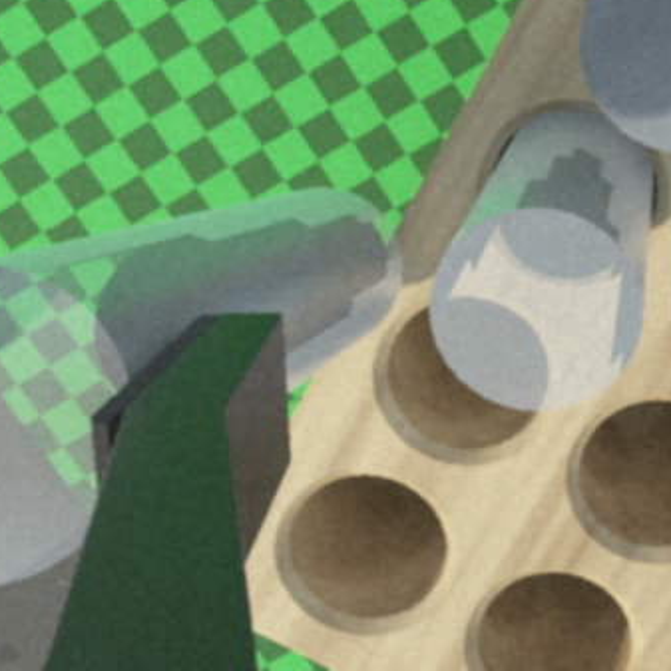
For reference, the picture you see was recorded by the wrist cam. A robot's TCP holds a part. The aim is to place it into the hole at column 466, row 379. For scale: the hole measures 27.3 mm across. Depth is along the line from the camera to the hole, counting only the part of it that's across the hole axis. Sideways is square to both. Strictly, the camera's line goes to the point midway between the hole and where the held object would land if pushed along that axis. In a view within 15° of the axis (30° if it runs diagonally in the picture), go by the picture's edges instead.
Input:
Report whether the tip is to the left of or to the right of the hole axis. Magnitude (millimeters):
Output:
Left, 29.0 mm
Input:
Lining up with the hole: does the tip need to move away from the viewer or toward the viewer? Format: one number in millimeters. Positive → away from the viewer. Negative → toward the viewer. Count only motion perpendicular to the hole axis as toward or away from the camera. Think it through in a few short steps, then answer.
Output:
Tip at (323, 267), hole at (466, 379)
Gap along the axis ≈ 5.7 mm
Pushed straight in, it lands at (334, 255)
Its miss has a component of 41.8 px toward the viewer
Scale that way ≈ 5.73 px/mm
Offset = 41.8 / 5.73 = 7.3 mm
So: 7.3
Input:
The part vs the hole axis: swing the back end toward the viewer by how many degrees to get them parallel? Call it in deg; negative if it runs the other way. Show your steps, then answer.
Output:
Tip at (323, 267)
50 mm back along its center line: (192, 327)
If it were straight, that would be at (195, 413)
The difference has a component of 69.0 px toward the viewer
At about 8.0 px/mm, that's 69.0 / 8.0 = 8.6 mm
Its back end leans asin(8.6 / 50) = 10° that way, so its tip points away from the viewer
So: -10
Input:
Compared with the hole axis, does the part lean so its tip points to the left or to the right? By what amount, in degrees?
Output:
Right, 6°
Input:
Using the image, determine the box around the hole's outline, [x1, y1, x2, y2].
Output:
[384, 301, 547, 454]
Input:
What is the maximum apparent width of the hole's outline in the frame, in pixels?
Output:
164 px
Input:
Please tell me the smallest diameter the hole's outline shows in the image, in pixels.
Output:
152 px
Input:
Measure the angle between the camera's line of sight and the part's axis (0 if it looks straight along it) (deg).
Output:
18°
